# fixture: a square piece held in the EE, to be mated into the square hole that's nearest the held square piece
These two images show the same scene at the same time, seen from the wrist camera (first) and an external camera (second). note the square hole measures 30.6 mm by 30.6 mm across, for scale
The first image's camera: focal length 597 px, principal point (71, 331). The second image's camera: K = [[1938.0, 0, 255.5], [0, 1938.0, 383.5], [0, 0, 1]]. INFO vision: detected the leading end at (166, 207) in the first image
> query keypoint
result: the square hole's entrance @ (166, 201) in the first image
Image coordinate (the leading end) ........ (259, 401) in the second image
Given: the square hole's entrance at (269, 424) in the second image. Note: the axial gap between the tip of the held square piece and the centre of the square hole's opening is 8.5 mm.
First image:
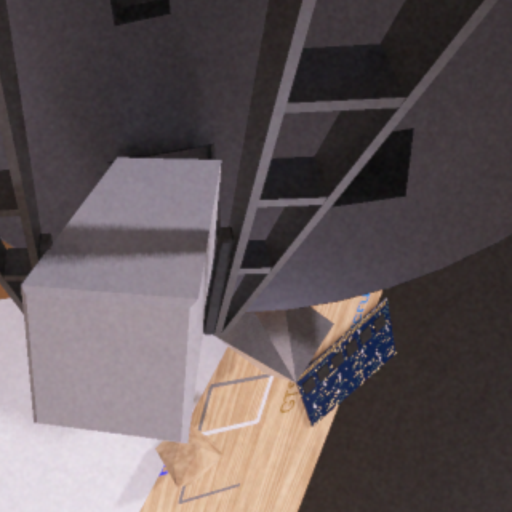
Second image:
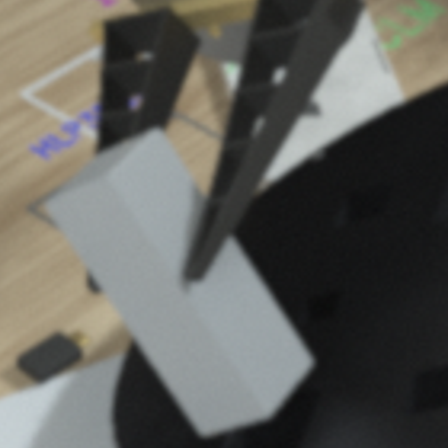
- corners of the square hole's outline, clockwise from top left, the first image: (111, 164), (211, 147), (218, 236), (126, 249)
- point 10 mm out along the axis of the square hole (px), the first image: (167, 215)
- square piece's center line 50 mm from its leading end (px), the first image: (141, 274)
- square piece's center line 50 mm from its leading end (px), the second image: (175, 275)
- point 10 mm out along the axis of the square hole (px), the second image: (255, 402)
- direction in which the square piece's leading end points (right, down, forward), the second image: [0.53, 0.79, 0.30]
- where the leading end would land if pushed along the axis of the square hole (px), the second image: (271, 420)
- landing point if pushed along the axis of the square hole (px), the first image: (165, 195)

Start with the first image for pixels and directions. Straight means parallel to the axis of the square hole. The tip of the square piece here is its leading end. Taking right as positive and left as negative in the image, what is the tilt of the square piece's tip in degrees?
8°

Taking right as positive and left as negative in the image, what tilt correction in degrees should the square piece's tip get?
-8°

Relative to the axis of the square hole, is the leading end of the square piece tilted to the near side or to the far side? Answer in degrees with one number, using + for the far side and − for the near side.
8

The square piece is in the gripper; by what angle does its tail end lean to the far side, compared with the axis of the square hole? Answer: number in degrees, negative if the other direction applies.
-8

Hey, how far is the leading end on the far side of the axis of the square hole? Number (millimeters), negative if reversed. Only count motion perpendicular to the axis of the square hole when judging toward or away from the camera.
-1.9

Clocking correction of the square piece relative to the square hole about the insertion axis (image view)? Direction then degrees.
CCW 9 deg

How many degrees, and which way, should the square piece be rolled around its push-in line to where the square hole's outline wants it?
9° counterclockwise.

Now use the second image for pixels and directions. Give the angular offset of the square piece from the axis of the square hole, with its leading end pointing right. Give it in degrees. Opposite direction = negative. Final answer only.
1

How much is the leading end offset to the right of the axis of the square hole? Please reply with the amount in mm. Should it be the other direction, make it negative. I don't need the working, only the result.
1.2

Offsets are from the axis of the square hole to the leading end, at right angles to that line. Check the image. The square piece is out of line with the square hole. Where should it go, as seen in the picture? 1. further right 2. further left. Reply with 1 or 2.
2
